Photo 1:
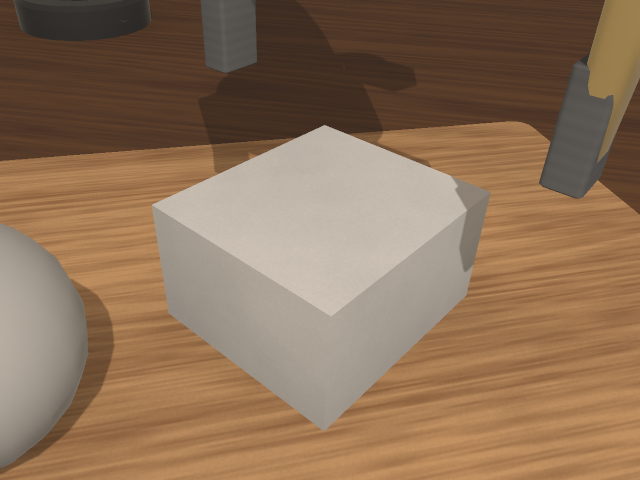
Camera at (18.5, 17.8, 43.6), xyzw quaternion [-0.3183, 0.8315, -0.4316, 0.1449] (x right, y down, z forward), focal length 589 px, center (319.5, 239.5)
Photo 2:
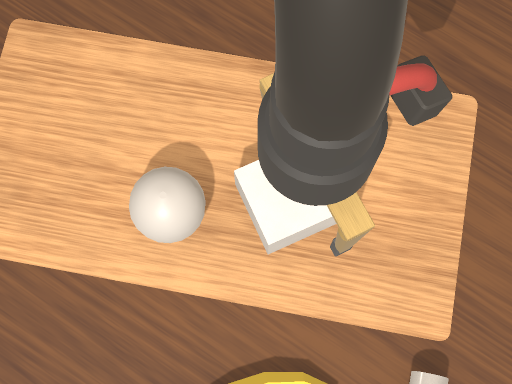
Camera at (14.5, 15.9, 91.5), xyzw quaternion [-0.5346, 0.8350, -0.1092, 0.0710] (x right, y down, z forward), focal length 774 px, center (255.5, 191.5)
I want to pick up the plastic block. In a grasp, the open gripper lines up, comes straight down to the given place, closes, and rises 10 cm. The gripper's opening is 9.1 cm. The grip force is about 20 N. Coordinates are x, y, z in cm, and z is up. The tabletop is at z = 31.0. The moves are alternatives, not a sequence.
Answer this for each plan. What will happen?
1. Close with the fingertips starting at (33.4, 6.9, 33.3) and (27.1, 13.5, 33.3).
It slips out as the fingers close.
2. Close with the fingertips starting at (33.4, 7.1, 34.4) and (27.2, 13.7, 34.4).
It slips out as the fingers close.
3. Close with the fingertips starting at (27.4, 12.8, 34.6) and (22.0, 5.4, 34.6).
It slips out as the fingers close.
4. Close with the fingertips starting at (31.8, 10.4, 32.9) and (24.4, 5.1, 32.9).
A finger hits the plastic block on the way in.
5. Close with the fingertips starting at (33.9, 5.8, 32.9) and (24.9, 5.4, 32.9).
A finger hits the plastic block on the way in.
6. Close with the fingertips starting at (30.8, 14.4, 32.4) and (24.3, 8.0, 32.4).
A finger hits the ball on the way in.
